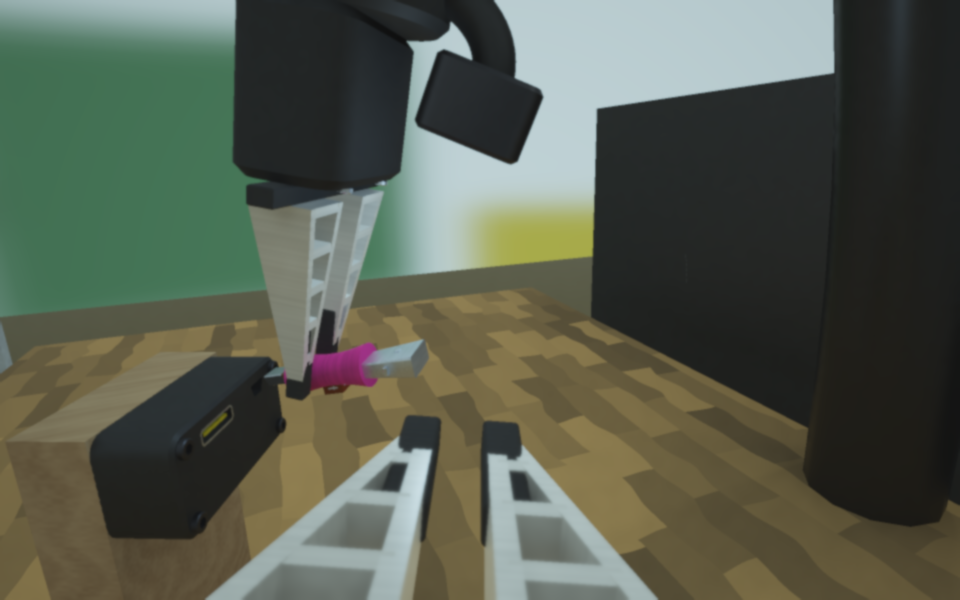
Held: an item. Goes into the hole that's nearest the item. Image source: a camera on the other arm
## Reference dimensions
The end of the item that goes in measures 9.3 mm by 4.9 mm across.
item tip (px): (271, 377)
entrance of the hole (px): (257, 387)
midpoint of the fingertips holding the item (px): (312, 382)
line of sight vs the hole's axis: 64 degrees
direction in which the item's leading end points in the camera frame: [-0.97, 0.15, 0.21]
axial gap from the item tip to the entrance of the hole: 6.3 mm
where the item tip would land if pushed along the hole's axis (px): (256, 377)
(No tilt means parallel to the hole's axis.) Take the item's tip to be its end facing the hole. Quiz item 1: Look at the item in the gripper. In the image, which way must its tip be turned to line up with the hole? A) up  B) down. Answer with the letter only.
A
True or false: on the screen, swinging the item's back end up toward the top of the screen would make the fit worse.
True
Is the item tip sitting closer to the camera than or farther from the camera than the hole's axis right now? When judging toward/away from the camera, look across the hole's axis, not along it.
closer
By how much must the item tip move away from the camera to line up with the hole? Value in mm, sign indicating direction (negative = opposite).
1.5
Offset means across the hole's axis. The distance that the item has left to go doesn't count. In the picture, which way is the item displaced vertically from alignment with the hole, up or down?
Up
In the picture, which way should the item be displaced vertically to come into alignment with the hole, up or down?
Down
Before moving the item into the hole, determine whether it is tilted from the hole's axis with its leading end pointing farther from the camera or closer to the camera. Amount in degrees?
10 degrees farther
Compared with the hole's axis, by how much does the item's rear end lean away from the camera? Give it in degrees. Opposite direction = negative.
-10
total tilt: 12 degrees
